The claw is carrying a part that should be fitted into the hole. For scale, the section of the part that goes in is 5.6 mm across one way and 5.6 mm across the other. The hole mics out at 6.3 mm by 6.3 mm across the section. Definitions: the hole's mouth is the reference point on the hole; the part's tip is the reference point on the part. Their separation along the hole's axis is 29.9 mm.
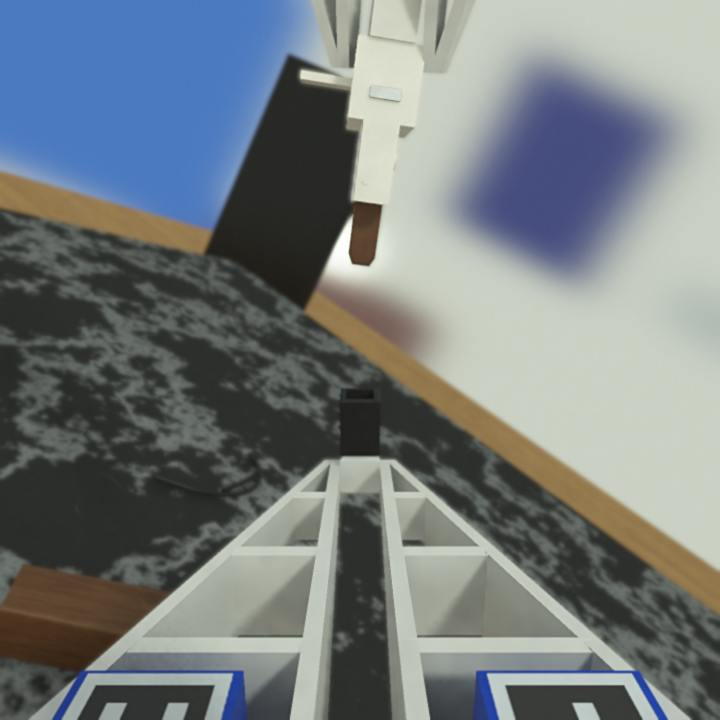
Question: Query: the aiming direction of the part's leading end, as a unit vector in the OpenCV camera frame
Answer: [-0.13, 0.96, 0.24]
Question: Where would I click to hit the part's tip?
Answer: [359, 265]
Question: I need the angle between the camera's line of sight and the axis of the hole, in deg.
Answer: 70
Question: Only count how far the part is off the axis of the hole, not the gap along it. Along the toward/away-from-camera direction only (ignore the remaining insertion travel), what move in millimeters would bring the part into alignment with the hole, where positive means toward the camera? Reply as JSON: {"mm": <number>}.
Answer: {"mm": -3}
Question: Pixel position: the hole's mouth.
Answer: [360, 393]
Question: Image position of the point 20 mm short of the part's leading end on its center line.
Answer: [373, 165]
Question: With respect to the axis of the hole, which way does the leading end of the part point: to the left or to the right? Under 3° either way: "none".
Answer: left
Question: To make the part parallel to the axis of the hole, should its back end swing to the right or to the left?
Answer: left
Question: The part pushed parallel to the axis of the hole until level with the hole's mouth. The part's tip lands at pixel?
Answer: [359, 398]
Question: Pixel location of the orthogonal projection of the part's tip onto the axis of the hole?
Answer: [360, 263]
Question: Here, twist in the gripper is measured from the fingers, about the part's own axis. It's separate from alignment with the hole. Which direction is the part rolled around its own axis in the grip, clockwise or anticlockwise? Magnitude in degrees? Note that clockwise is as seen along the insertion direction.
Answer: 22° anticlockwise
